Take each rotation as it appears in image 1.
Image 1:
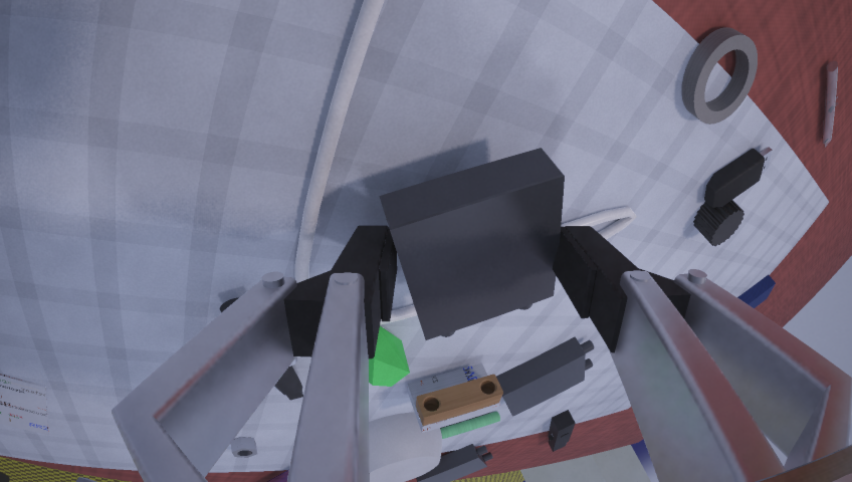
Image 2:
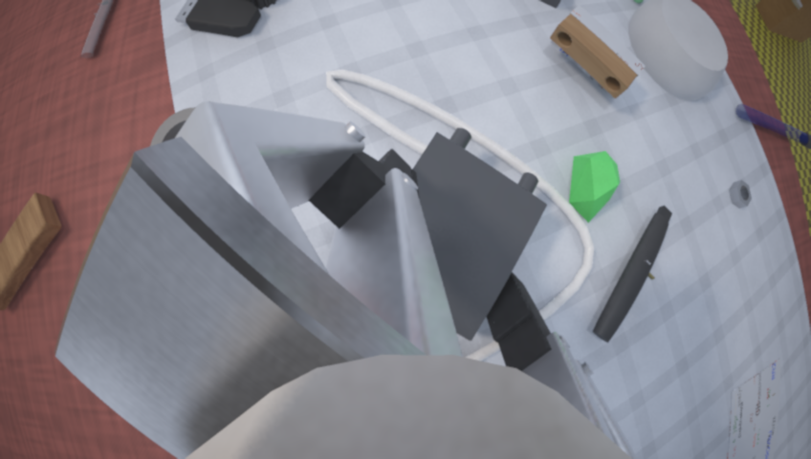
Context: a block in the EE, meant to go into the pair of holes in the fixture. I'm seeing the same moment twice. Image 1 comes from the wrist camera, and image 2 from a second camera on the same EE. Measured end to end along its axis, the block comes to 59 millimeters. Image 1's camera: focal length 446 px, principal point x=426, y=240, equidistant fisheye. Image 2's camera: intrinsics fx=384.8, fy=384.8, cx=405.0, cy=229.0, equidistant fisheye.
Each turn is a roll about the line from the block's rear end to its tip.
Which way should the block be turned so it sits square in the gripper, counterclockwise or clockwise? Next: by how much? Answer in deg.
16° clockwise
